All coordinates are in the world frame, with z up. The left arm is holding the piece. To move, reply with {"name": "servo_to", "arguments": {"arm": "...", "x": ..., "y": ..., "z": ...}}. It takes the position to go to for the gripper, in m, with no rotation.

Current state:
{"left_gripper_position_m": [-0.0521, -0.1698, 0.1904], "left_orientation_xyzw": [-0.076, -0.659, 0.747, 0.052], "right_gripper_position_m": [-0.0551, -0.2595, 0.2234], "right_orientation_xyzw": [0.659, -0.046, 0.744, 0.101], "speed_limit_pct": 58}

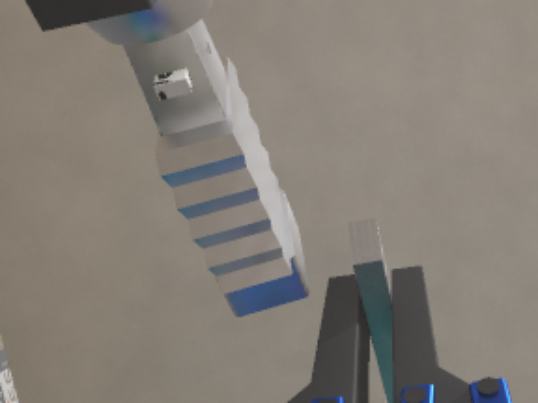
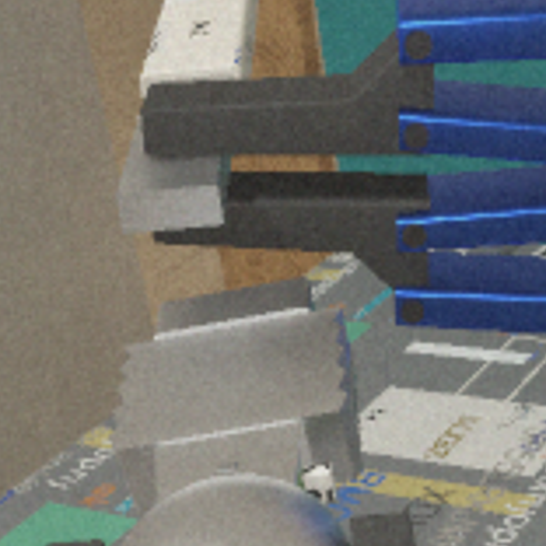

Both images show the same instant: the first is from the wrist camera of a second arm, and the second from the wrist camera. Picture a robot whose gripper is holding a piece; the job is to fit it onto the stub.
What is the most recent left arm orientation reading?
[-0.076, -0.659, 0.747, 0.052]
